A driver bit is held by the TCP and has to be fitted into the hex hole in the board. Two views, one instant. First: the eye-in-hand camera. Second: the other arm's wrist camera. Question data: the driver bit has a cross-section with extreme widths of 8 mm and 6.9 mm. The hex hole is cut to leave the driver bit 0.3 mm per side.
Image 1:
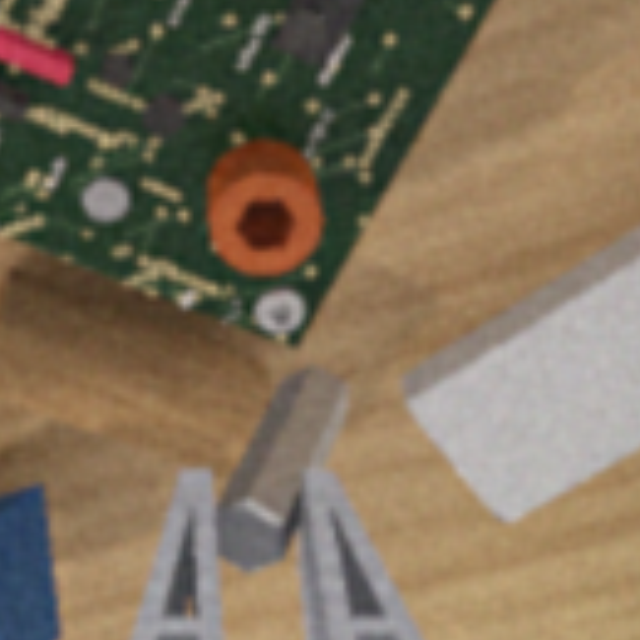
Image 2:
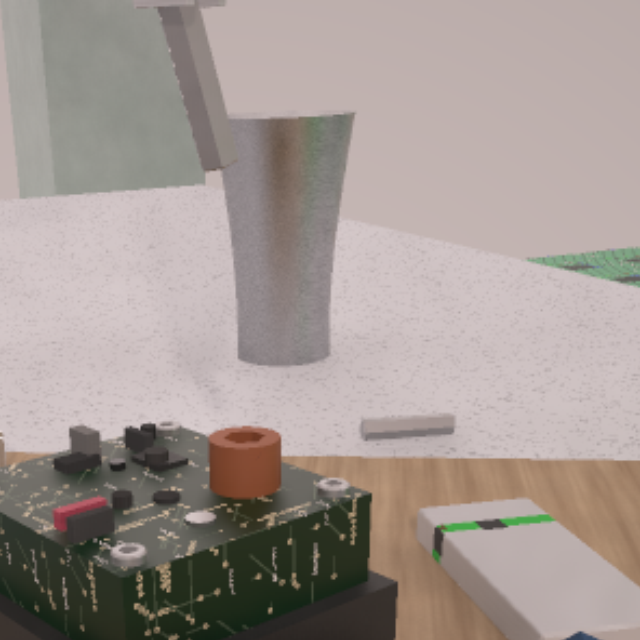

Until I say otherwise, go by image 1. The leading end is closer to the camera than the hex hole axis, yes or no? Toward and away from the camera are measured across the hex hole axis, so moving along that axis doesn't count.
Yes
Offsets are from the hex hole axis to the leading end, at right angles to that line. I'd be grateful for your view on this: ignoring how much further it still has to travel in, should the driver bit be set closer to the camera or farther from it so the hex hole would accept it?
farther
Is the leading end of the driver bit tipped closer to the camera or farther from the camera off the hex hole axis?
Farther
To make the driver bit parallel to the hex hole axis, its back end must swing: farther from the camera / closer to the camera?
Farther
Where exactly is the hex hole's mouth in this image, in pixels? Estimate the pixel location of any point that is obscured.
(266, 224)
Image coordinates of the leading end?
(315, 395)
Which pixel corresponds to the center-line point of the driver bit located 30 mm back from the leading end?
(255, 520)
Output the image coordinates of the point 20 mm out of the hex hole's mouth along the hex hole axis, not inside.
(275, 297)
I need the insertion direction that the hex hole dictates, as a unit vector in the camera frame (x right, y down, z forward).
[0.01, -0.59, 0.81]
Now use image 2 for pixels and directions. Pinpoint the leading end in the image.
(220, 164)
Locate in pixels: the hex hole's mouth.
(244, 437)
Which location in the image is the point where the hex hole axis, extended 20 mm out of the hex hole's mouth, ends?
(242, 338)
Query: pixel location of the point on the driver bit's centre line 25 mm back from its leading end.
(181, 19)
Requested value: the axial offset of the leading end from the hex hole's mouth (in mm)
51 mm
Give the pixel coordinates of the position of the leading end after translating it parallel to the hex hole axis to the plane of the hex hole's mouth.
(226, 431)
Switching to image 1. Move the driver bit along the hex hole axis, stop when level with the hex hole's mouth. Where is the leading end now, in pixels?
(283, 189)
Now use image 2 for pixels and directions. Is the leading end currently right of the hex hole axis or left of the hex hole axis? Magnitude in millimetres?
Left, 4 mm
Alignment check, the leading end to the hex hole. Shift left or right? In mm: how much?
Right, 4 mm
